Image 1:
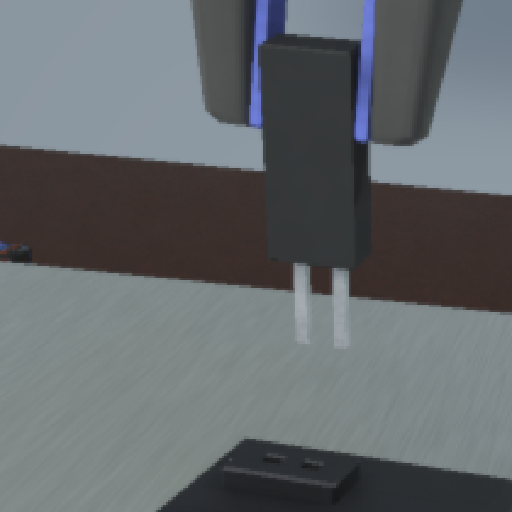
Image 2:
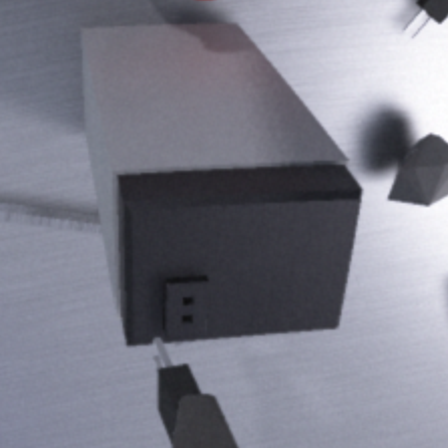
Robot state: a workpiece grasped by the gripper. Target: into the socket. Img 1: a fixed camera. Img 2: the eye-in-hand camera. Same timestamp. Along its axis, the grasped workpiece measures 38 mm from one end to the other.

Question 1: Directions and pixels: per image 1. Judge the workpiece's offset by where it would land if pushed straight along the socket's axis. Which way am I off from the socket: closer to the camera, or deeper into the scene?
Deeper into the scene.
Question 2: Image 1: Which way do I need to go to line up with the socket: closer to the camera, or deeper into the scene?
Closer to the camera.
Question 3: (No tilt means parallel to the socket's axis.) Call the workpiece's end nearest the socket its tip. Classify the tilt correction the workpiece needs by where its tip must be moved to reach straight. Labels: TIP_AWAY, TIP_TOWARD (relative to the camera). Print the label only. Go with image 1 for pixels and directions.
TIP_TOWARD
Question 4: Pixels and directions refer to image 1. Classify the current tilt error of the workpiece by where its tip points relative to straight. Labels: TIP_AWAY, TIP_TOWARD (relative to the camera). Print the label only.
TIP_AWAY
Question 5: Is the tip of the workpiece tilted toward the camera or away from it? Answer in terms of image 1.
away
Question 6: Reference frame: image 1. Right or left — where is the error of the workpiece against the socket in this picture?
Right
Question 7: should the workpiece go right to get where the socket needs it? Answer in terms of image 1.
no
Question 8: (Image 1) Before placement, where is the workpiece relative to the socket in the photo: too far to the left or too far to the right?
It's too far to the right.
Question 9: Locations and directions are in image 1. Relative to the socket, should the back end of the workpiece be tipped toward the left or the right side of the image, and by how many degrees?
Toward the right side, 3 degrees
